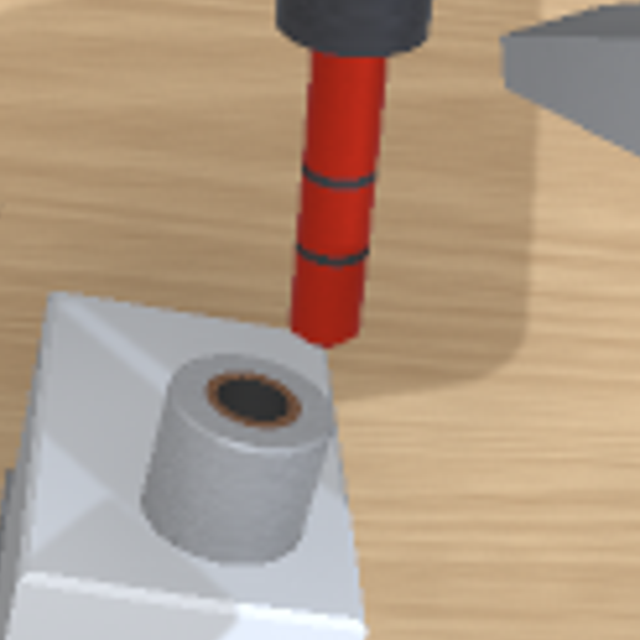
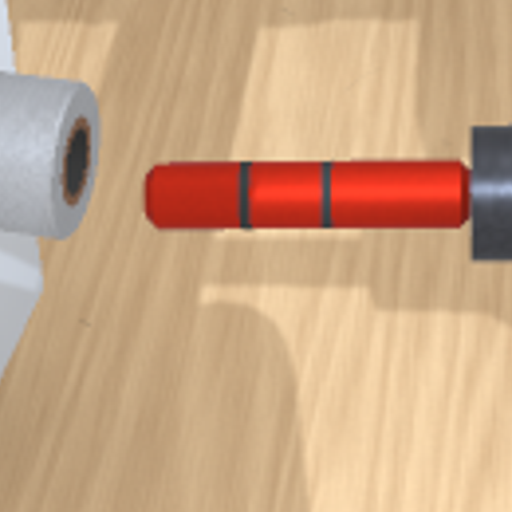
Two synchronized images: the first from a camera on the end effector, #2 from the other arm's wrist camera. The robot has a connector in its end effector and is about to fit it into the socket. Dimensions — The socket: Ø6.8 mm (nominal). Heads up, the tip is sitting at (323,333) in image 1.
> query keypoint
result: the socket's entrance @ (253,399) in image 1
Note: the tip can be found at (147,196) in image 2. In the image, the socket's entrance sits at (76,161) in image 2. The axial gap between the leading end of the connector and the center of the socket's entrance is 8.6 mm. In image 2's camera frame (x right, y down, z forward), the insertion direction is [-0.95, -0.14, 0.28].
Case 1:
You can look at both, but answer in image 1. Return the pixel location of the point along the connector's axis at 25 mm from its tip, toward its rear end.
(347,80)

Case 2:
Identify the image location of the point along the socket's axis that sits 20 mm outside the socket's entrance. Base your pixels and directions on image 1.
(303,208)

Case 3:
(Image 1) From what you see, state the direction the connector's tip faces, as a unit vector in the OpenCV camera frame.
[-0.03, 0.88, 0.48]

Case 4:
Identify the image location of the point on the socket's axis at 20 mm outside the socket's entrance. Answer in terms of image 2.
(276,189)

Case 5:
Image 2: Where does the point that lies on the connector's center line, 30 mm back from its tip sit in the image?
(470,193)

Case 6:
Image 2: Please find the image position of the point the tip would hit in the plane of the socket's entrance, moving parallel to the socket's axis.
(61,184)

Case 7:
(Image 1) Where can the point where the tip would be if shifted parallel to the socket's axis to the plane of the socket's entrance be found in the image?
(301,412)

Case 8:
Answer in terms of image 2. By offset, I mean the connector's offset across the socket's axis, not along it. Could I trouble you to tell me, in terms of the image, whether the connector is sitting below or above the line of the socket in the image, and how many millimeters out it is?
Below, 2.4 mm

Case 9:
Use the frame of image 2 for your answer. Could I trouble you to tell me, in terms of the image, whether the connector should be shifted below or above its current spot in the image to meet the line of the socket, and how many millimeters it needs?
Above, 2.4 mm

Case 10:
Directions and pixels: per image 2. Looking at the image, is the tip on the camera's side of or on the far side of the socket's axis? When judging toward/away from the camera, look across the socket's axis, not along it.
Camera's side

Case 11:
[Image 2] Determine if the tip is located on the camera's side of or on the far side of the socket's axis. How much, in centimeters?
Camera's side, 0.39 cm

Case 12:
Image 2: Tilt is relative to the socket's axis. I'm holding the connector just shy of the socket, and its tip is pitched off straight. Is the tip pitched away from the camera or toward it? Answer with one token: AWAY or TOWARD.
TOWARD

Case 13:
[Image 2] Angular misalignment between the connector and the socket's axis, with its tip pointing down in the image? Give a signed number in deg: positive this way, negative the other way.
+8
